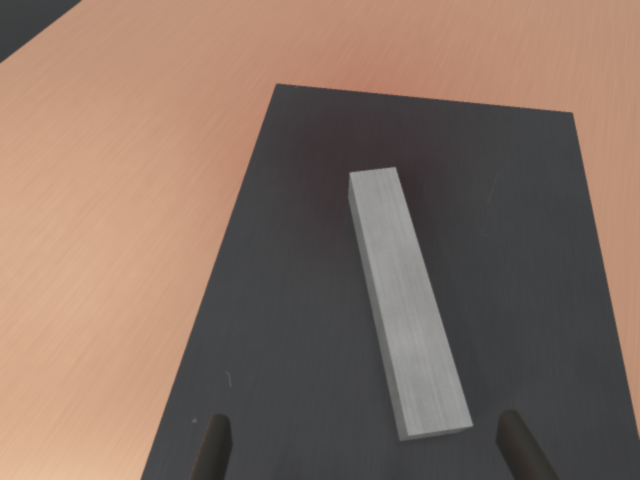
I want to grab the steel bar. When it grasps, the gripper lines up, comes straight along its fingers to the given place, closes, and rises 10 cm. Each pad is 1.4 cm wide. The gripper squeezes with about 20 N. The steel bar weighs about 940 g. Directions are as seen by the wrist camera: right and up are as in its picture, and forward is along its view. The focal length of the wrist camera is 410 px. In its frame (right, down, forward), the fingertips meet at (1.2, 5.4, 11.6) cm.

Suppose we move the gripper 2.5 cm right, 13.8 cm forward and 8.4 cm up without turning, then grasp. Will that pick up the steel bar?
No

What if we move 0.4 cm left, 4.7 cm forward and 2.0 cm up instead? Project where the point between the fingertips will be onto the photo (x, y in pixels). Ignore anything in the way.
(341, 325)

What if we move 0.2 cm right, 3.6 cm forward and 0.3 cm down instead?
(358, 392)

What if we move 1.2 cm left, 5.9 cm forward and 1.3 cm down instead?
(321, 396)
